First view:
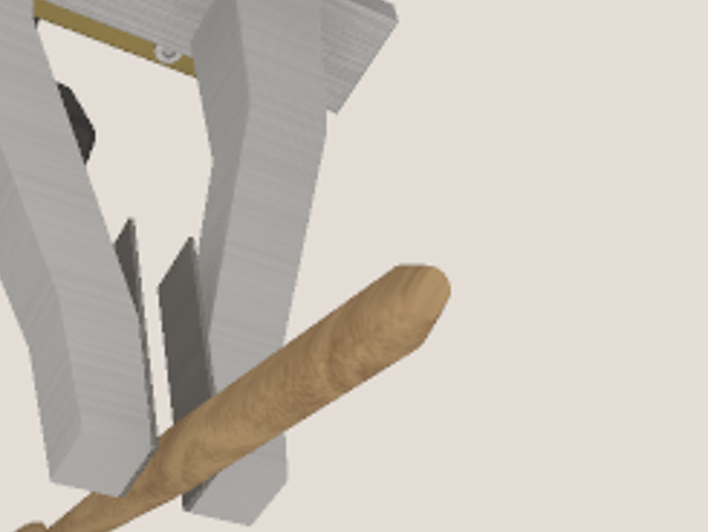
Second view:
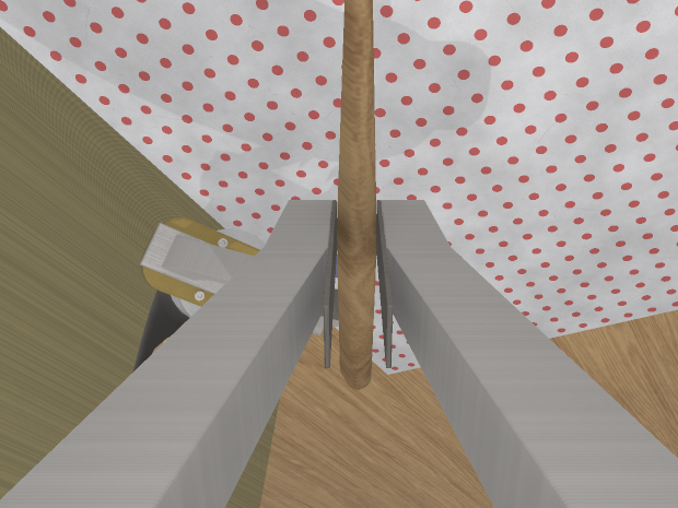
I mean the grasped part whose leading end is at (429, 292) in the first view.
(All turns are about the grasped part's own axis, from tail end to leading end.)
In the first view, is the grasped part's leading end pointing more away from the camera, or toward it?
toward
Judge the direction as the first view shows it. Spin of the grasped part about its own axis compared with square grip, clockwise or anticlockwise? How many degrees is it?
clockwise, 28.5°
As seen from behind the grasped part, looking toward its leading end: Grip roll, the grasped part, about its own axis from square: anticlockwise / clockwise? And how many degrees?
anticlockwise, 28.5°
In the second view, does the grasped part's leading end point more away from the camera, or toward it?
away
